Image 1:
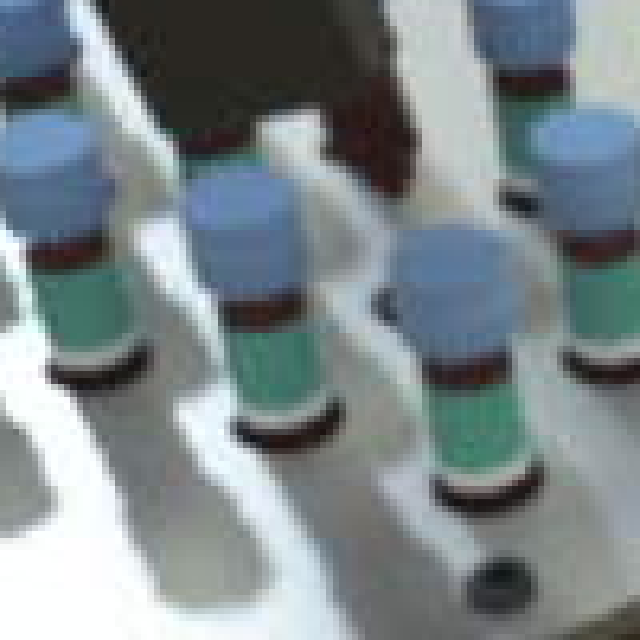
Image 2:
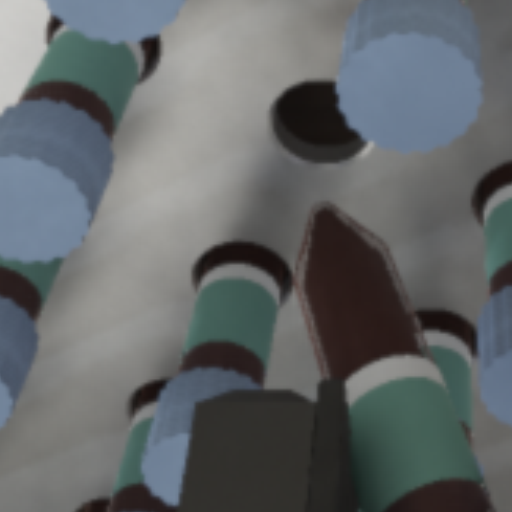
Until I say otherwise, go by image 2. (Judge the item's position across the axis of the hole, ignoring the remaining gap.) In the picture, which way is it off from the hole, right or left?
right

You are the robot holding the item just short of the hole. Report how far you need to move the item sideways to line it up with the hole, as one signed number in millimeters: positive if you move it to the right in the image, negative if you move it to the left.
-1.1 mm

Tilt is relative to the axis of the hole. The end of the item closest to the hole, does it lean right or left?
It leans left.

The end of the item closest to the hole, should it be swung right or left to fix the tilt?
It should be swung right.

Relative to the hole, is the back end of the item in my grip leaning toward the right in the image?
Yes
